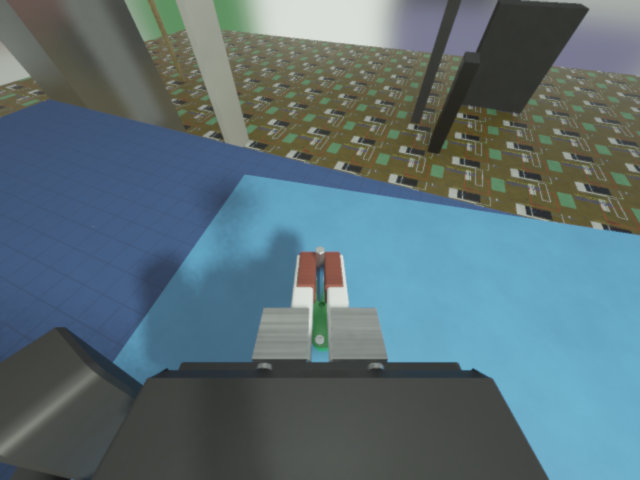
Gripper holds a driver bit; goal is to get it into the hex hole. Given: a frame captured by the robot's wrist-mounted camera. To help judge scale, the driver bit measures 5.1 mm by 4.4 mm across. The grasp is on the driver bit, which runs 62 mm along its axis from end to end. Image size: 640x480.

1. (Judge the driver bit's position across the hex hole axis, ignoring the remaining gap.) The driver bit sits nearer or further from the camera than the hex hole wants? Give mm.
Nearer, 2.0 mm.
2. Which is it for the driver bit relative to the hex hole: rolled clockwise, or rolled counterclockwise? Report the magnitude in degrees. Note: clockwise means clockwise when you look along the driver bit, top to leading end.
Hard to tell from this view: probably between 37 degrees clockwise and 0 degrees. A closer look or another angle would help.
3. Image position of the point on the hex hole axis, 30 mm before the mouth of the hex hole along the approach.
x=322, y=287
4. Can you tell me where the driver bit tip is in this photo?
x=320, y=298
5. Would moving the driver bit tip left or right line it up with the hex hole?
right
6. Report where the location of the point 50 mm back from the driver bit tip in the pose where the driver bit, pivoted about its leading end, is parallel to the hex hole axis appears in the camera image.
x=320, y=262
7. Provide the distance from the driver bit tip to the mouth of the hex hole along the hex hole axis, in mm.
15.7 mm
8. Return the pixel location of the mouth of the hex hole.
x=321, y=304
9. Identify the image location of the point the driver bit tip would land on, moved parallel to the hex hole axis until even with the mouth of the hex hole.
x=320, y=307
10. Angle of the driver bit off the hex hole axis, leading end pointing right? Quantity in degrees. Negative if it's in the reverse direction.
0
